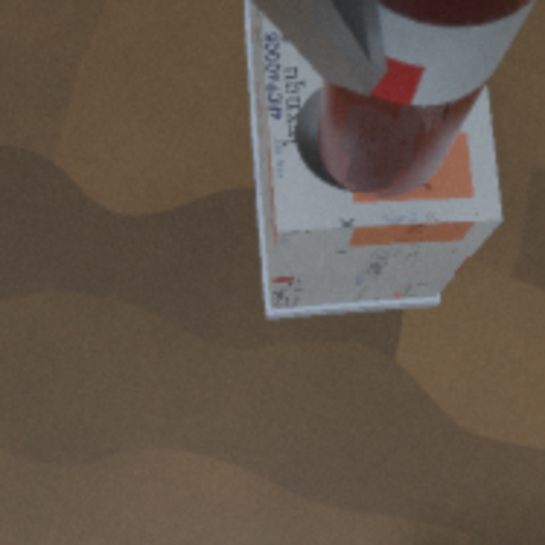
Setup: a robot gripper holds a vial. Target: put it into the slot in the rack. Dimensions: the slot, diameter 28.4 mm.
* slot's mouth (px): (361, 133)
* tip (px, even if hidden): (381, 139)
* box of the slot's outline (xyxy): [294, 76, 426, 192]
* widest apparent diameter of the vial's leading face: 116 px
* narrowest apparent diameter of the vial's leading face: 104 px
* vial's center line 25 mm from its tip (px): (394, 100)
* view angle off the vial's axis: 18.2 deg
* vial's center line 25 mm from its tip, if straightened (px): (399, 91)
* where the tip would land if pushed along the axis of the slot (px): (377, 151)

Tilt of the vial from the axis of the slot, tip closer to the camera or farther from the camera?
farther

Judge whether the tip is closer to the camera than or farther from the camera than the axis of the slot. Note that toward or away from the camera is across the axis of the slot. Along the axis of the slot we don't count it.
closer

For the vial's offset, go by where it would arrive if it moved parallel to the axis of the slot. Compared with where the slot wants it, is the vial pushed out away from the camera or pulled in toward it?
Pulled in
